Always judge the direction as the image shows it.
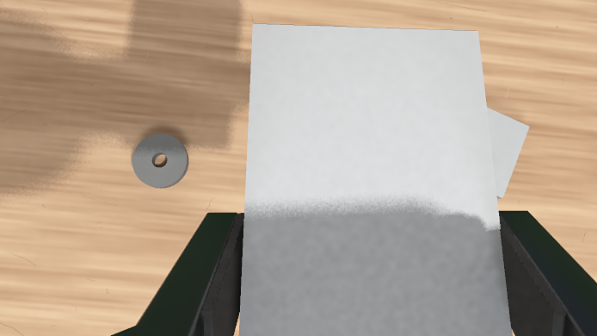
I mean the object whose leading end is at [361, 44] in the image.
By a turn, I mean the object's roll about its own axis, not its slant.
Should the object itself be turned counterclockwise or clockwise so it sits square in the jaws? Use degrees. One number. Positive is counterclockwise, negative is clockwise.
5
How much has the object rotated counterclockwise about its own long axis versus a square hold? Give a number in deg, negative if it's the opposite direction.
-5
